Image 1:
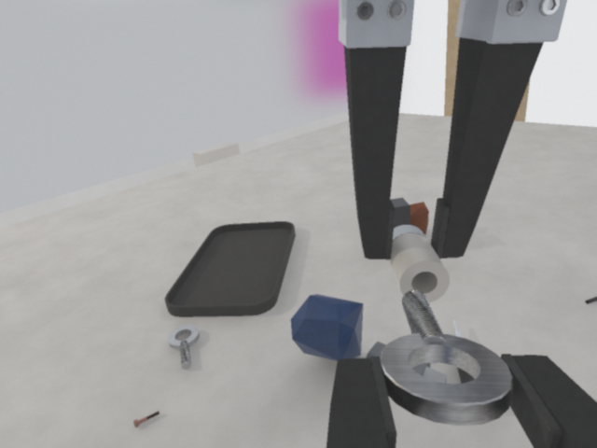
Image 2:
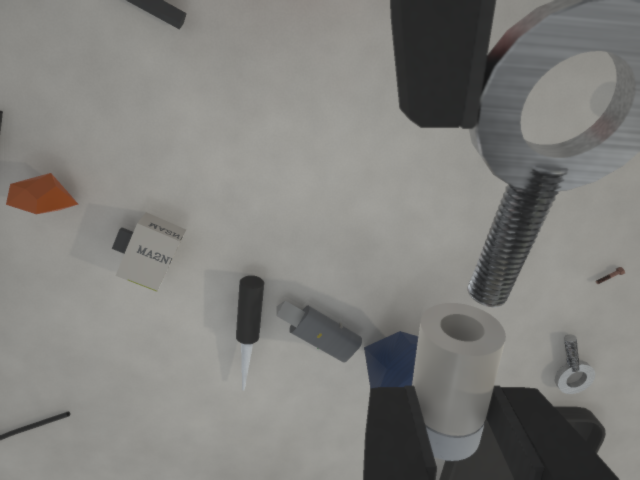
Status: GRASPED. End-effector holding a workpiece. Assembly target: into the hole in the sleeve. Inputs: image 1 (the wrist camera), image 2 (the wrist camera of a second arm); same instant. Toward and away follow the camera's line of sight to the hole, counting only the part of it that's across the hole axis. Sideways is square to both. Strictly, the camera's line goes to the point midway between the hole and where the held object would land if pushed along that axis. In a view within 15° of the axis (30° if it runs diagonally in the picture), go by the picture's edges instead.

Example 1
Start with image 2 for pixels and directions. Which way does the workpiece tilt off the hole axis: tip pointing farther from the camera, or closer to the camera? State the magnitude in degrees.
7° farther
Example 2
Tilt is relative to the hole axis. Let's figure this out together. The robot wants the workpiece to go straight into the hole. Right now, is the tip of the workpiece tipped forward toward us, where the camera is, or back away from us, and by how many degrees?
Back away from us, 7 degrees.
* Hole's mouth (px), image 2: (462, 327)
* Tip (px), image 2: (486, 294)
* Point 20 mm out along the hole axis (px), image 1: (442, 319)
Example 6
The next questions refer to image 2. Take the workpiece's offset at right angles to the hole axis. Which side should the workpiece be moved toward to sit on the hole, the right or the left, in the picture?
left
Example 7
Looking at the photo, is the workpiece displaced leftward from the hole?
No
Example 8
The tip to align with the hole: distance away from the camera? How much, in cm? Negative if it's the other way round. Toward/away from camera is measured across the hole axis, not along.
-0.5
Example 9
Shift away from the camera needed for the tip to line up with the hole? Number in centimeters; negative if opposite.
-0.5
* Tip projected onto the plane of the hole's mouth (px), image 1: (409, 290)
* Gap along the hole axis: 0.6 cm
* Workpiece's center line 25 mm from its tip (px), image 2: (532, 187)
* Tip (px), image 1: (413, 300)
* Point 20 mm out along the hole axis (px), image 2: (478, 240)
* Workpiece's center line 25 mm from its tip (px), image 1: (429, 340)
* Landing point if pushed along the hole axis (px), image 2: (481, 318)
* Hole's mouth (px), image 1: (424, 282)
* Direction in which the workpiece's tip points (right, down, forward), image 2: [-0.08, 0.79, 0.60]
